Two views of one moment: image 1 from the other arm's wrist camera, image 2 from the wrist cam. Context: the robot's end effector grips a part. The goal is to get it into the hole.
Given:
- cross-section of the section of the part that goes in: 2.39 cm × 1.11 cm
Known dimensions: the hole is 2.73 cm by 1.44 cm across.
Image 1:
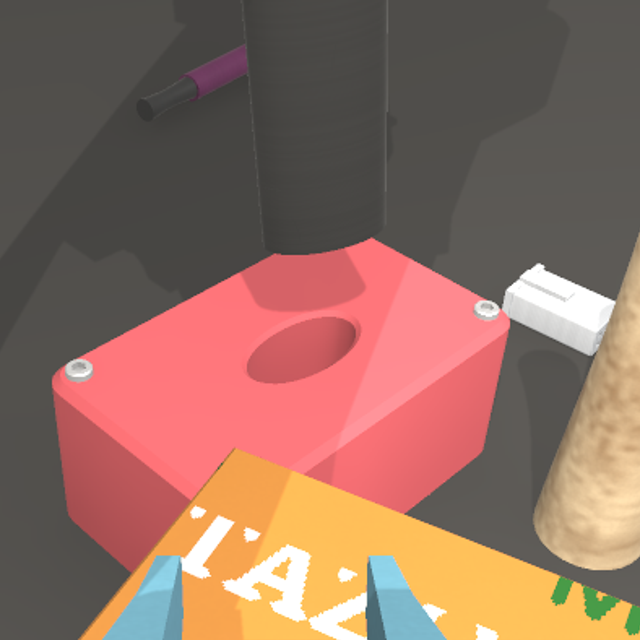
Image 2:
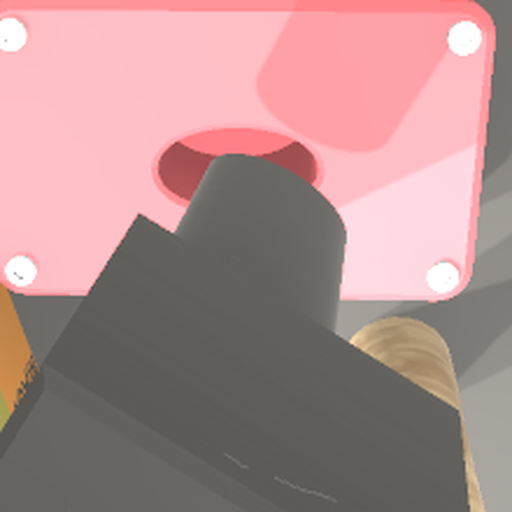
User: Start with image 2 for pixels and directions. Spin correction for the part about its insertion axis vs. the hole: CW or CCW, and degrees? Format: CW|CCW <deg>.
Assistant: CCW 30.3
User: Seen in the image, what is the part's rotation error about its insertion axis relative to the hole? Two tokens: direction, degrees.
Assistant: clockwise 30.3
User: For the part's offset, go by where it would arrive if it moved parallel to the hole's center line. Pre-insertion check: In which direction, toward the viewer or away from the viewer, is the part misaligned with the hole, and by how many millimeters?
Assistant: Toward the viewer, 0.8 mm
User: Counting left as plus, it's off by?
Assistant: -5.8 mm
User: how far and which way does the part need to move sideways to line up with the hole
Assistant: 5.8 mm left
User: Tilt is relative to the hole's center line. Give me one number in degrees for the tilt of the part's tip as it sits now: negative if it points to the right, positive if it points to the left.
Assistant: -7.3°
